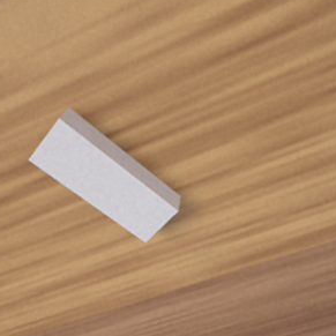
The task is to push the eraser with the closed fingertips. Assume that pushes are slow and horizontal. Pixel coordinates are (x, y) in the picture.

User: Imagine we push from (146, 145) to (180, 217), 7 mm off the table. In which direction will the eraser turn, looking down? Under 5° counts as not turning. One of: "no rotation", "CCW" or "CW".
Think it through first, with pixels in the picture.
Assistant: In the picture, it goes mostly down.
The center of mass is at (109, 179).
The push's line passes right of the center of mass.
Pushing down, right of the center of mass, turns it clockwise.
Answer: CW
